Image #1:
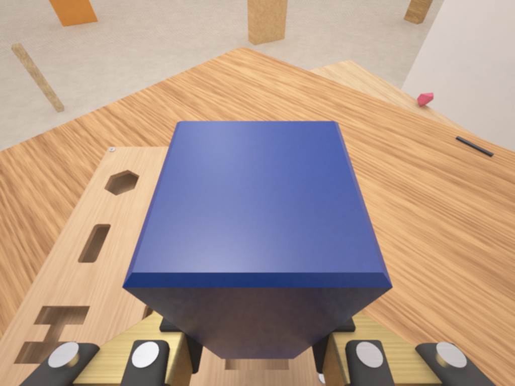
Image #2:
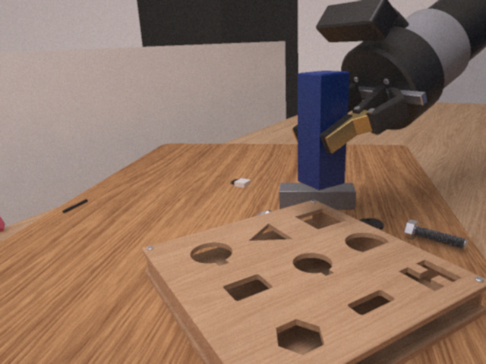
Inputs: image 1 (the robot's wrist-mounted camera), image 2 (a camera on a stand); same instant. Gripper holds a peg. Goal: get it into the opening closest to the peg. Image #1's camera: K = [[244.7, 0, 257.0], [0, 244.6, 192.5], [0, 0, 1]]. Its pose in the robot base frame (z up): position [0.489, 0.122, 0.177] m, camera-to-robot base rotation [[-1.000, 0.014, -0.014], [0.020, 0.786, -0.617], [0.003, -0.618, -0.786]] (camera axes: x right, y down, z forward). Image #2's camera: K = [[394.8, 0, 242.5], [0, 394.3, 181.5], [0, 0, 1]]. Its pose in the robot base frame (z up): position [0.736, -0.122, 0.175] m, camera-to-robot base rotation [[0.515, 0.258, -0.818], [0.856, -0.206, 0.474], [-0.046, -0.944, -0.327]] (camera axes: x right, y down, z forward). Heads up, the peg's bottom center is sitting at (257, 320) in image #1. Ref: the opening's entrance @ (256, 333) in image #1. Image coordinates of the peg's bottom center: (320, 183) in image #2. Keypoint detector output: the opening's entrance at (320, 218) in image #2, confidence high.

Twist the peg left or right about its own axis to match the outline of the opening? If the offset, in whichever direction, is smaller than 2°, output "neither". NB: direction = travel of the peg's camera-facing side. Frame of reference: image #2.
neither
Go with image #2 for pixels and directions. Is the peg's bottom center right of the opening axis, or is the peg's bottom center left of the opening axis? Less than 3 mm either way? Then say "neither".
neither
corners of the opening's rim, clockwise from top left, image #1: (229, 301), (284, 301), (289, 369), (224, 369)
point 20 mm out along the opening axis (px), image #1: (256, 326)
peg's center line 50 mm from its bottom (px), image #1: (257, 282)
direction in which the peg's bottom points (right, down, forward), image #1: [0.00, 0.62, 0.79]
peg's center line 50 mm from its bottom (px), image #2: (322, 126)
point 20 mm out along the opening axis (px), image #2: (320, 197)
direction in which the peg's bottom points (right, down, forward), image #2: [0.04, 0.94, 0.33]
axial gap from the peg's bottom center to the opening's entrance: 34 mm
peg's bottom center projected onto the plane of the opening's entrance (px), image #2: (320, 218)
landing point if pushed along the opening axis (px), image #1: (257, 332)
